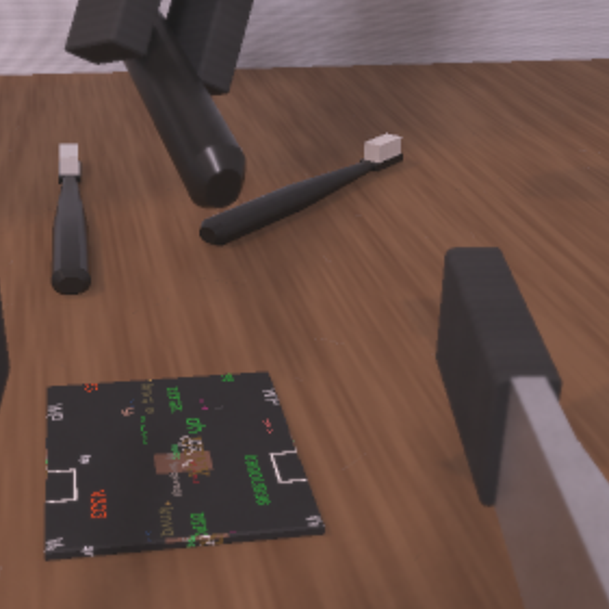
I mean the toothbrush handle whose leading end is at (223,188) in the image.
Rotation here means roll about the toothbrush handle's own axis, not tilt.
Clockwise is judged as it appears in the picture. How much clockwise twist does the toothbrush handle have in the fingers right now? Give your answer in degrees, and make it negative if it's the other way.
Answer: -29
